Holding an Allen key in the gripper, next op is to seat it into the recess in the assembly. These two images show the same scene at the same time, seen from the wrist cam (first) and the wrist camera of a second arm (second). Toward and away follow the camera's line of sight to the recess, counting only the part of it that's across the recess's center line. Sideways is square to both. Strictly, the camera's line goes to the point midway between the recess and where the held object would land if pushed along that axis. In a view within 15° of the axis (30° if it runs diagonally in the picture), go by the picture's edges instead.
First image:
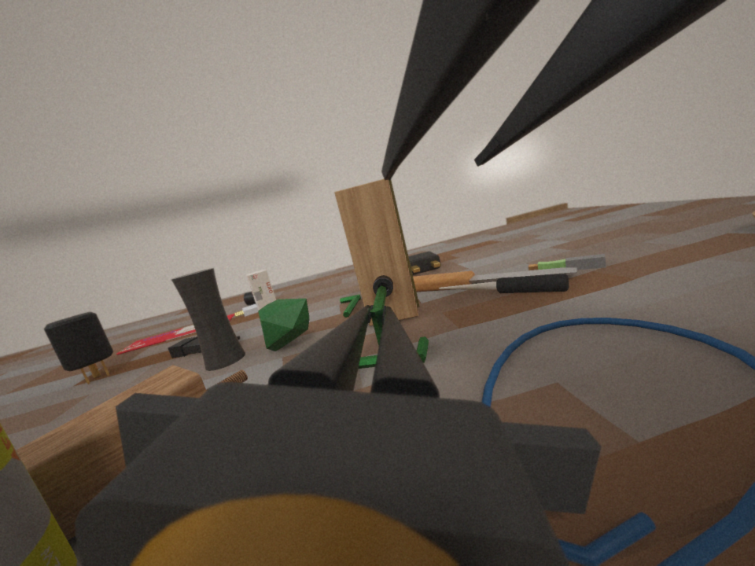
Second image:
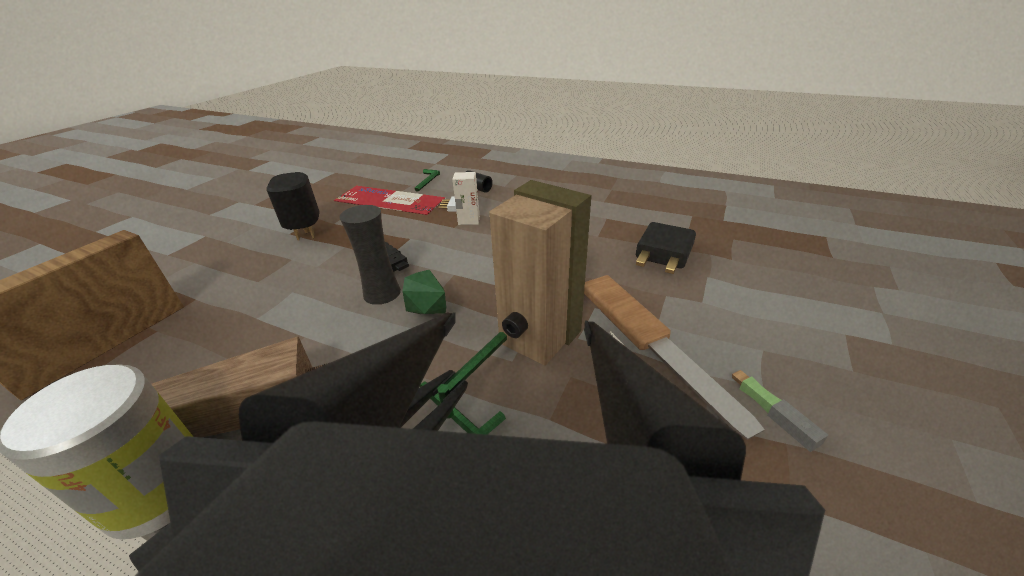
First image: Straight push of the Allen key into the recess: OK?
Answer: Yes. It's lined up and straight, so slide it straight in.

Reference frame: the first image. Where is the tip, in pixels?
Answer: (382, 290)

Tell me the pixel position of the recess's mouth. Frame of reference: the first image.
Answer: (382, 287)

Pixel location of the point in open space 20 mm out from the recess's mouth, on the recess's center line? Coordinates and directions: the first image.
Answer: (381, 296)

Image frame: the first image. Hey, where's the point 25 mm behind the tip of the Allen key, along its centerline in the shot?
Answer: (379, 301)

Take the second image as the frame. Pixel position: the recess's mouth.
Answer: (510, 329)

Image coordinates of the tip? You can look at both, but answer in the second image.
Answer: (503, 335)

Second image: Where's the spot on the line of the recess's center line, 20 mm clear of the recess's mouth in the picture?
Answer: (488, 350)

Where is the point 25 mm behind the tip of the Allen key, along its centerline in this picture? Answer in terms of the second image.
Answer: (474, 363)

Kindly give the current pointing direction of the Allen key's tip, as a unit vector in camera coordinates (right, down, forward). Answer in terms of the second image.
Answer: [0.58, -0.50, 0.64]

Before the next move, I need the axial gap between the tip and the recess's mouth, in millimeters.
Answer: 6.5 mm

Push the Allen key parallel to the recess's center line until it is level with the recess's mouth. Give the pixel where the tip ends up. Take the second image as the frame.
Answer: (510, 328)

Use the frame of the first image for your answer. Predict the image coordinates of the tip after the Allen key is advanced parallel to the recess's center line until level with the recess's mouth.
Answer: (382, 287)

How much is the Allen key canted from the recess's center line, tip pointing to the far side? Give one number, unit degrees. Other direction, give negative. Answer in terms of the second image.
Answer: 0
